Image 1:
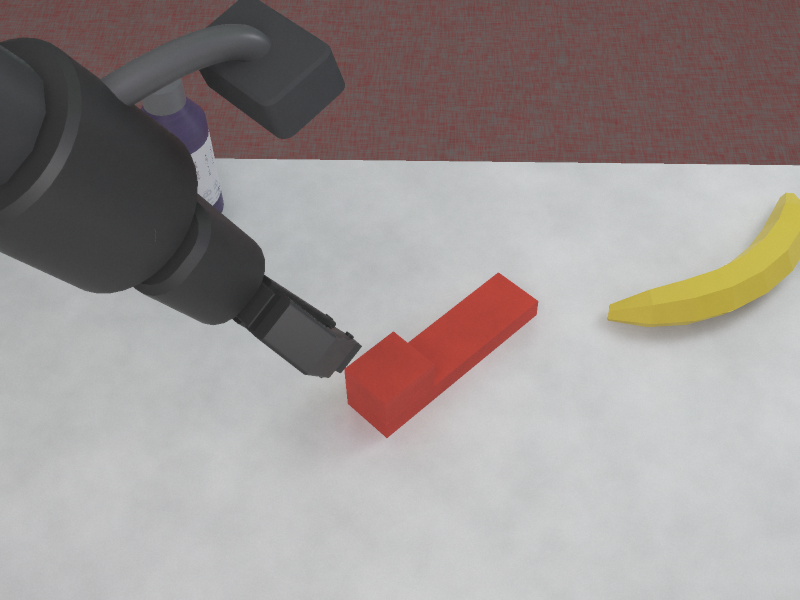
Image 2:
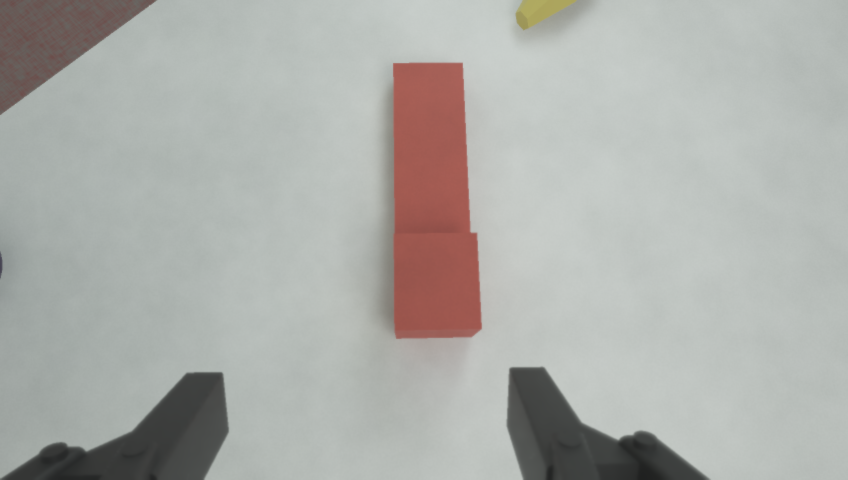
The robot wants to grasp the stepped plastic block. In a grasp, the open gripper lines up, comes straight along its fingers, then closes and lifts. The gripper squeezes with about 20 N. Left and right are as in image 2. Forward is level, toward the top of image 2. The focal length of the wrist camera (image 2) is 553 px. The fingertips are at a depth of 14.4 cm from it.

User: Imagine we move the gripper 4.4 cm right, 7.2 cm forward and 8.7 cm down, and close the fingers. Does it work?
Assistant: No

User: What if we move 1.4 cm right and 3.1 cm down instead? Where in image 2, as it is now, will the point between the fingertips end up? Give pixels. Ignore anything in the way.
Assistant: (419, 398)

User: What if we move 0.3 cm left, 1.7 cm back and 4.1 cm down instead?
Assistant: (365, 451)
